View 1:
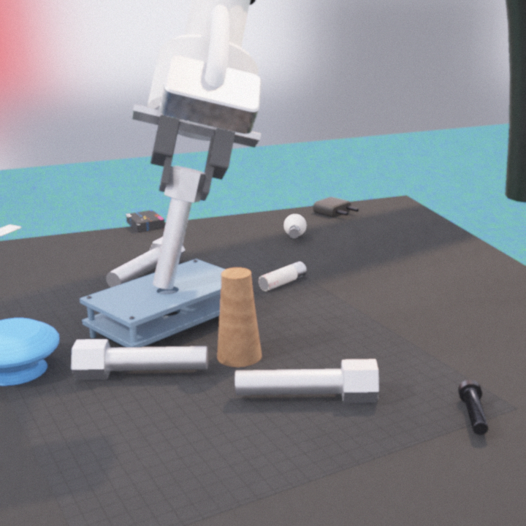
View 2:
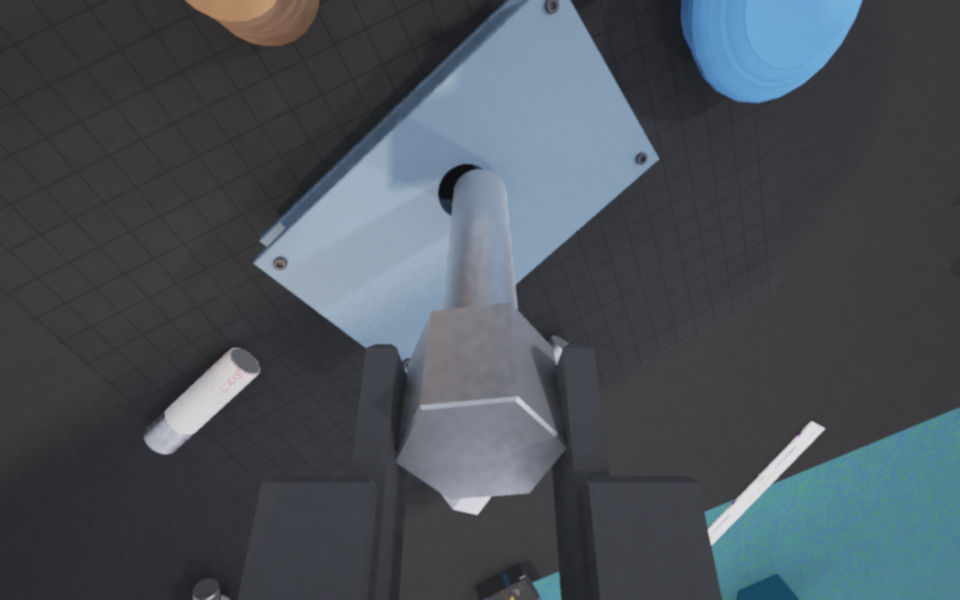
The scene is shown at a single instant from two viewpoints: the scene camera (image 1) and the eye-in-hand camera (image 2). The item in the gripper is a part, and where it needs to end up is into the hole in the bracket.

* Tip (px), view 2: [479, 194]
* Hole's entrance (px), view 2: [465, 192]
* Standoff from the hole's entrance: 4 mm
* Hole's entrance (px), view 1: [167, 290]
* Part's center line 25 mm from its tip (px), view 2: [479, 233]
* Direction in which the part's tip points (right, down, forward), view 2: [0.00, -0.61, 0.80]
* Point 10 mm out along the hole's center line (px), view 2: [474, 201]

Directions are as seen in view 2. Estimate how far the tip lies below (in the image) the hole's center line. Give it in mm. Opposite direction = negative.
0

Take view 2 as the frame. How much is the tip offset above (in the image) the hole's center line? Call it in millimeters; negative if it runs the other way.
0
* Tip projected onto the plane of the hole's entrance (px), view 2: [476, 190]

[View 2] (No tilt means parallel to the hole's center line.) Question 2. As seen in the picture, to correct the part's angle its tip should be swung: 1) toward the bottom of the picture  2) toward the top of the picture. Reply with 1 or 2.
1

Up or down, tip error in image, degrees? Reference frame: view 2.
Up 8.7°
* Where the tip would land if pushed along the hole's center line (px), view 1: [163, 290]
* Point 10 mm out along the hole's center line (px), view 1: [166, 278]
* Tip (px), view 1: [163, 286]

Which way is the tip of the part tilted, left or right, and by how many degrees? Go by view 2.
Right, 15.6 degrees

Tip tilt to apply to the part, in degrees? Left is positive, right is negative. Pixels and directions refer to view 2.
+15.6°

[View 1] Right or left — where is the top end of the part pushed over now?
It is pushed over to the right.

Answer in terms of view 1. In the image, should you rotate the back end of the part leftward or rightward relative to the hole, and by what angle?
Leftward, 16.1°
